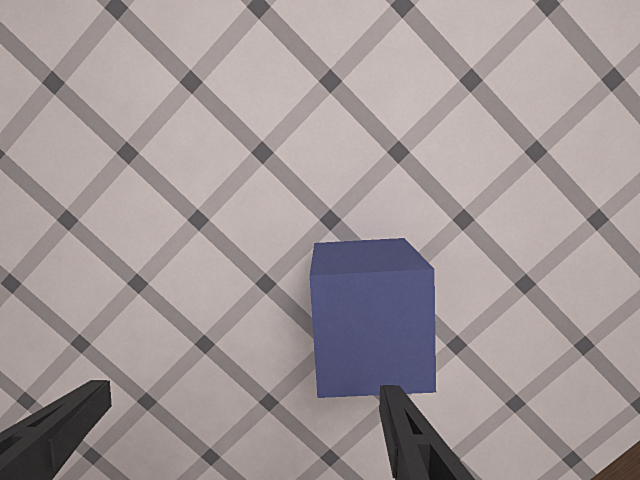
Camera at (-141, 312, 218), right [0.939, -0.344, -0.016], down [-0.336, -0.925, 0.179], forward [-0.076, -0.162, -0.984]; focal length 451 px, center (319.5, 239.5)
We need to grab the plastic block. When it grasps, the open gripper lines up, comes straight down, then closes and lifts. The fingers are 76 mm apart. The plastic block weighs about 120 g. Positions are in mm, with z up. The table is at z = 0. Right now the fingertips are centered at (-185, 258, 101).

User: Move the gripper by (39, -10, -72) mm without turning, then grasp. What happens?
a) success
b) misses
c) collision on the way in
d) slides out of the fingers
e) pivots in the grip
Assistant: a

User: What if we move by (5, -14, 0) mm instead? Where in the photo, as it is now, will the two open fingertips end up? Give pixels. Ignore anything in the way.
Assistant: (146, 428) and (411, 433)

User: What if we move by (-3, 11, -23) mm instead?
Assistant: (123, 330) and (352, 334)

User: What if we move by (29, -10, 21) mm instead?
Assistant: (197, 439) and (520, 446)
